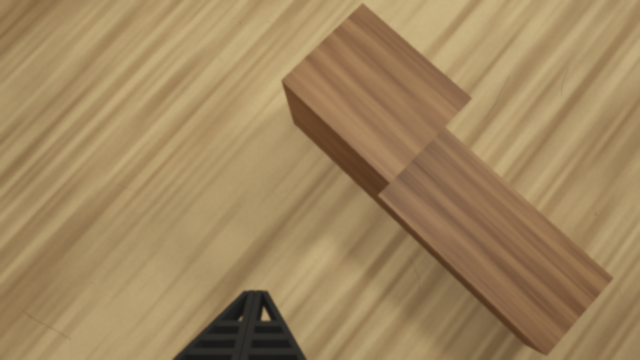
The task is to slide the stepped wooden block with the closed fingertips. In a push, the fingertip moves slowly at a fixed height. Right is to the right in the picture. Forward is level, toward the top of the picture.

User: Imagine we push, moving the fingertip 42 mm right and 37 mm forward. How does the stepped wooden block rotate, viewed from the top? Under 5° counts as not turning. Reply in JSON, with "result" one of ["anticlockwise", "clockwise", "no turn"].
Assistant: {"result": "no turn"}

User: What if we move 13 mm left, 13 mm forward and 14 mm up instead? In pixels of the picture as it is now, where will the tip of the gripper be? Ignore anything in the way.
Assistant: [198, 254]
